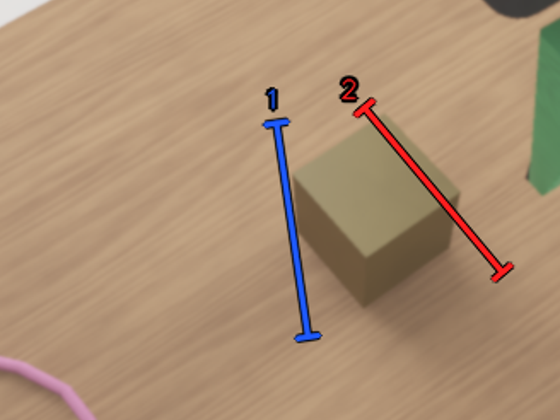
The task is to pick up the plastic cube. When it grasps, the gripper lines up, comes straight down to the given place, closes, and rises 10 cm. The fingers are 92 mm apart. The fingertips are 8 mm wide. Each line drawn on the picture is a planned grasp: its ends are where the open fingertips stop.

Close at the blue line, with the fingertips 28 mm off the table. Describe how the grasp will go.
It slips out as the fingers close.
